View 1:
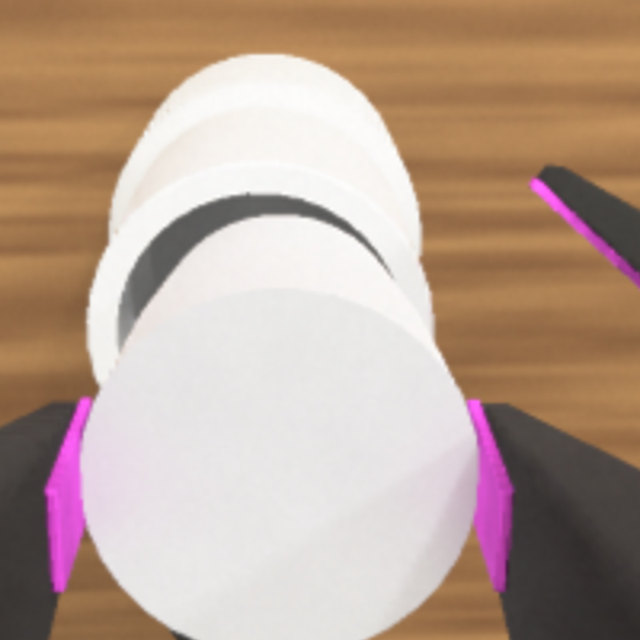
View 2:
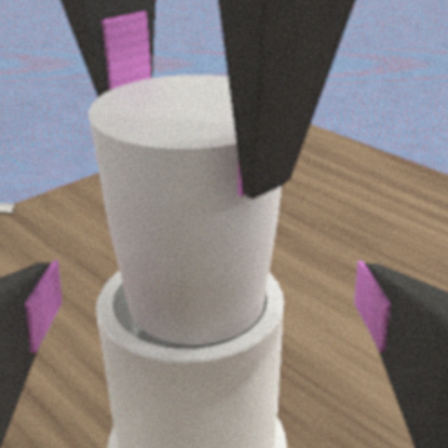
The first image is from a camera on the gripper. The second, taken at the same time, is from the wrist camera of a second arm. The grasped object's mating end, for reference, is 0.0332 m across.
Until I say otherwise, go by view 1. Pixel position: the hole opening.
(261, 336)

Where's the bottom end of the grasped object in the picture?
(280, 338)

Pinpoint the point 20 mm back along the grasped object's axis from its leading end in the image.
(280, 395)

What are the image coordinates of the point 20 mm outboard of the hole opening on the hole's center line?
(258, 392)

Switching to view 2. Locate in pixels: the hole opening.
(190, 297)

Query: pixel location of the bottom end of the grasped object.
(196, 300)

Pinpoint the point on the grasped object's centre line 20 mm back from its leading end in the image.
(193, 219)

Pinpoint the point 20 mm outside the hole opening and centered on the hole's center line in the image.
(186, 218)

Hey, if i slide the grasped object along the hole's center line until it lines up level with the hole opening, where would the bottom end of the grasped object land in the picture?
(196, 302)

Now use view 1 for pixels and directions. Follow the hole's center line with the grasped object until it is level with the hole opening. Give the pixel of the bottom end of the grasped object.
(280, 336)

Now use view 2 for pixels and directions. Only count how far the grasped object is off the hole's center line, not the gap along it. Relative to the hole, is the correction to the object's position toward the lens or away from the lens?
Away from the lens

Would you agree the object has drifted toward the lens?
Yes

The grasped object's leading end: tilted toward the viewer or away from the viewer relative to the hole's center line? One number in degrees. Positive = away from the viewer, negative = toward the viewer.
0
